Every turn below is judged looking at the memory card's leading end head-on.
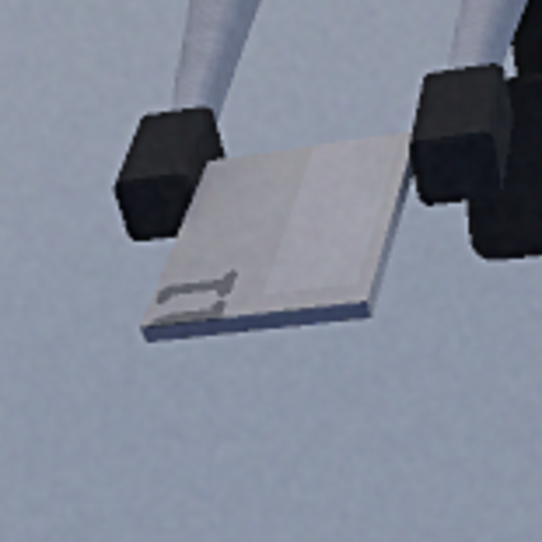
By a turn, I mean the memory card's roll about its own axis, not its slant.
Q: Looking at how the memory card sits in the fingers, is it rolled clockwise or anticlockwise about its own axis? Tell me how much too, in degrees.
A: anticlockwise, 2°
